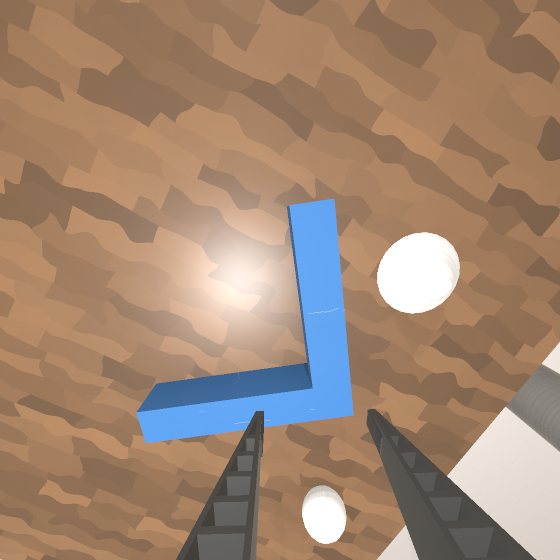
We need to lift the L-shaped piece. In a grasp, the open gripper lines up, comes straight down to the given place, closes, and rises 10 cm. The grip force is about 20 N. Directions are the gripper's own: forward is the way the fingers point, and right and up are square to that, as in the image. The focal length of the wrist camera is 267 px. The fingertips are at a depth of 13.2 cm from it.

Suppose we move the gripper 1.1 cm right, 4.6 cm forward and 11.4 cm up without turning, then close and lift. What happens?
The fingers miss it, and close on air.

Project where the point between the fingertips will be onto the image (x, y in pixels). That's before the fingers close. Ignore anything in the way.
[328, 184]

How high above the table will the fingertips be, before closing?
1.9 cm
